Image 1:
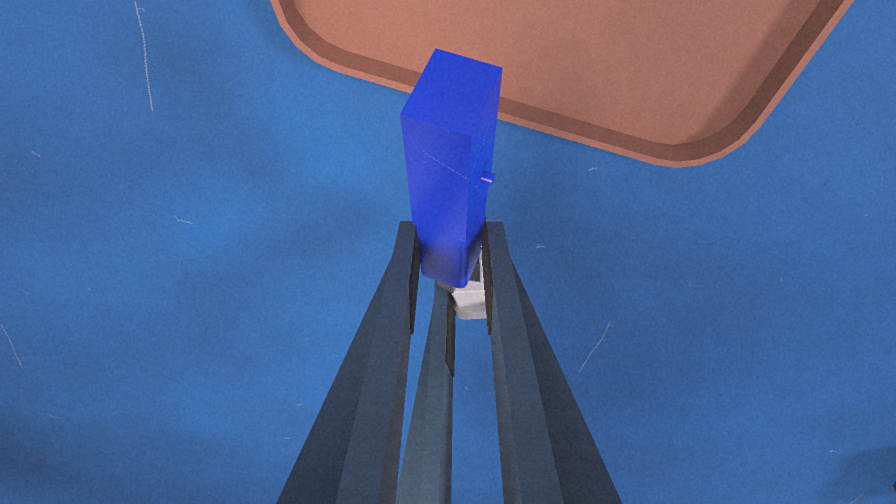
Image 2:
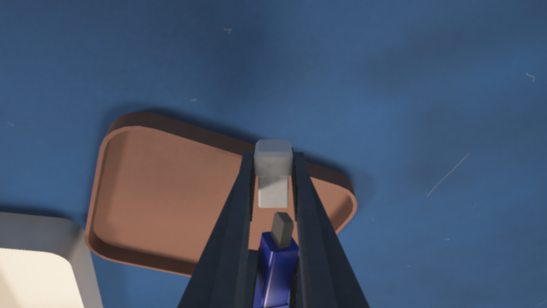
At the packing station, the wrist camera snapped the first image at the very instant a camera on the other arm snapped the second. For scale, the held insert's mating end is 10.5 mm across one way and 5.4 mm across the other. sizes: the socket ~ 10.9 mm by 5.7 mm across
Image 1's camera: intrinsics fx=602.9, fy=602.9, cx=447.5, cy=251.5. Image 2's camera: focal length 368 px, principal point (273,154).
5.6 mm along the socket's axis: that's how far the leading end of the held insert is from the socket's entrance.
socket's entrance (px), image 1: (470,264)
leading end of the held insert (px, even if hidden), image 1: (451,277)
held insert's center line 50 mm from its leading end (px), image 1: (451,183)
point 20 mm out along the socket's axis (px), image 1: (460,237)
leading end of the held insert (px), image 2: (285,217)
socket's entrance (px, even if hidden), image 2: (273,198)
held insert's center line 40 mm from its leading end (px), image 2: (269,291)
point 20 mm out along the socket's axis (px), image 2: (273,239)
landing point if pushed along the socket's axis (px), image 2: (285,204)
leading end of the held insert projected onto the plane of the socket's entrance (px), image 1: (454,283)
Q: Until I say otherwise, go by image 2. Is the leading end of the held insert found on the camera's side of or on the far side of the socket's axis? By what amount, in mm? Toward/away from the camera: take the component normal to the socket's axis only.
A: camera's side, 5.9 mm
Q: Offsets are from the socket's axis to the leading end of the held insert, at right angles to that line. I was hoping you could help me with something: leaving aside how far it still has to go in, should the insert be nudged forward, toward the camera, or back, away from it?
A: back
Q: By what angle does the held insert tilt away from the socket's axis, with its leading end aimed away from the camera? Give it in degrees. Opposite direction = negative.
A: -3
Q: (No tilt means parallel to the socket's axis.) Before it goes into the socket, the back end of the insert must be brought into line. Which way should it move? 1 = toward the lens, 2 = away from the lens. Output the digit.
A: 1
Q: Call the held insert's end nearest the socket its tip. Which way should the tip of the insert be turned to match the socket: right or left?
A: Left
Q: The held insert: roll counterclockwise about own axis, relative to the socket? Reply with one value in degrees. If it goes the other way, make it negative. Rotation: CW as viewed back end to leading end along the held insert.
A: -21
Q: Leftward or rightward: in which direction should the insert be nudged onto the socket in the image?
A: Leftward
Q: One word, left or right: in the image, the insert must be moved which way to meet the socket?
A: left
